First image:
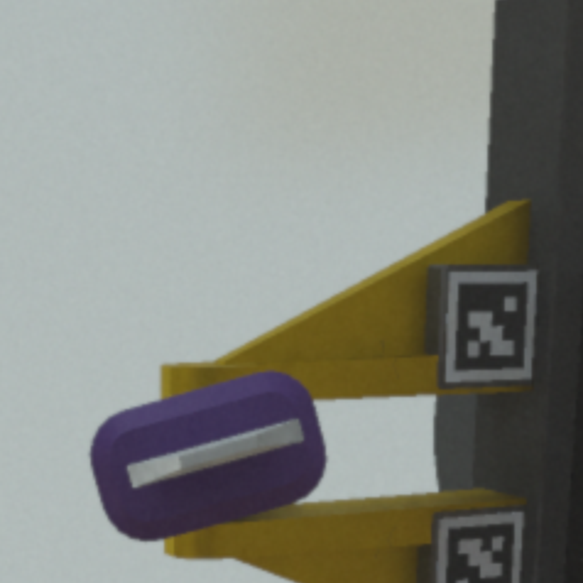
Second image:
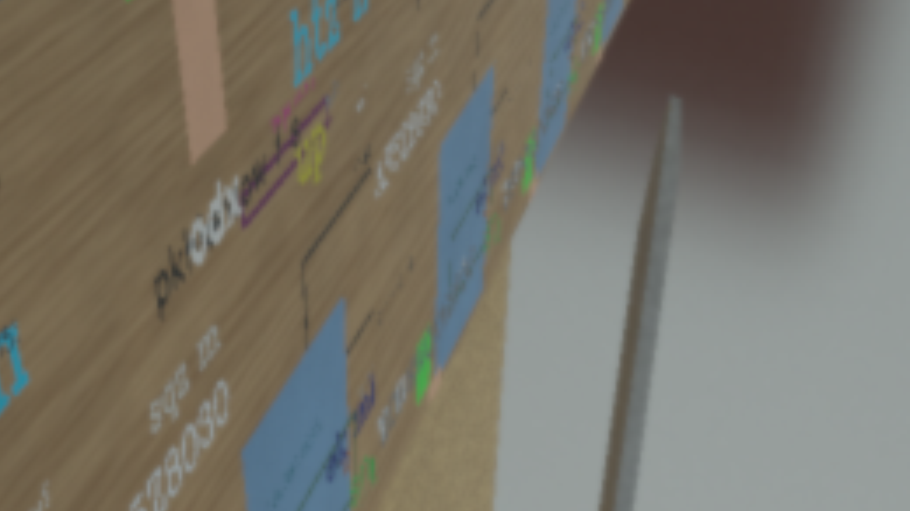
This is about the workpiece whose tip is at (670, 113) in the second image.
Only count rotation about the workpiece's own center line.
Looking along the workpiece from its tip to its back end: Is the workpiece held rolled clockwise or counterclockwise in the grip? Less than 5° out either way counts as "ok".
counterclockwise
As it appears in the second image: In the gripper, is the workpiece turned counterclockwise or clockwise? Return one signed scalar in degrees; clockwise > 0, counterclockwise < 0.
14.8
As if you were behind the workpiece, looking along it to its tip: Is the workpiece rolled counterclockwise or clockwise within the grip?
clockwise
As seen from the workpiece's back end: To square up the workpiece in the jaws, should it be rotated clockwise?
no
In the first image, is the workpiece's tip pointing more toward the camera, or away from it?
toward
